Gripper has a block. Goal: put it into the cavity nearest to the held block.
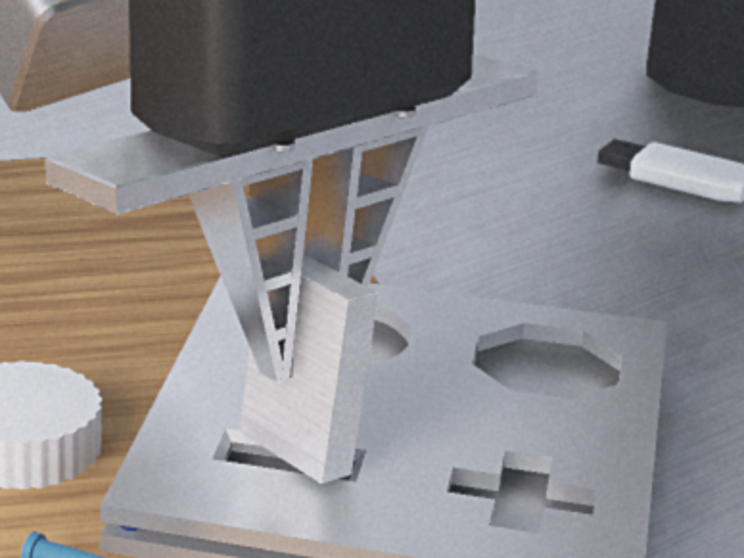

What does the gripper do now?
Tilt the block's back end 4 deg left and 5 deg closer to the camera, pivoting on its tip. Twist it 37 deg counterclockwise, as seen from its back end. Move the block 1.1 mm left and 0.6 mm farther from the camera. Then guide it straight in.
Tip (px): (294, 453)
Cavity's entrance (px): (289, 454)
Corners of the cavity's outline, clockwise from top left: (232, 434), (356, 453), (348, 475), (222, 456)
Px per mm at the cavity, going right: 4.4
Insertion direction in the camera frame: [0.01, 0.88, 0.48]
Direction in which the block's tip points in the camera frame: [-0.07, 0.91, 0.41]
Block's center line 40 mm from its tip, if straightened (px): (303, 297)
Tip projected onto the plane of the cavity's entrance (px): (294, 456)
